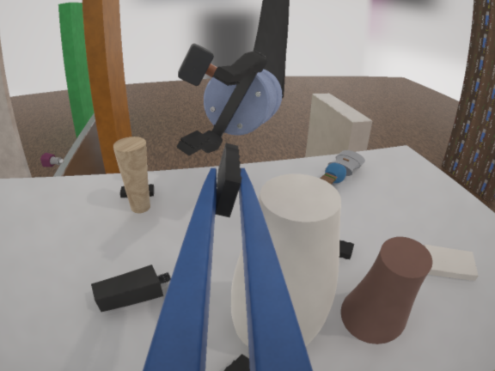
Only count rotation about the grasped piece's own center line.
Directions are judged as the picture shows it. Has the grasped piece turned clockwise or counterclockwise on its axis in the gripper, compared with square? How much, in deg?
15° clockwise
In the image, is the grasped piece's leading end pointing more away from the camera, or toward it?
away
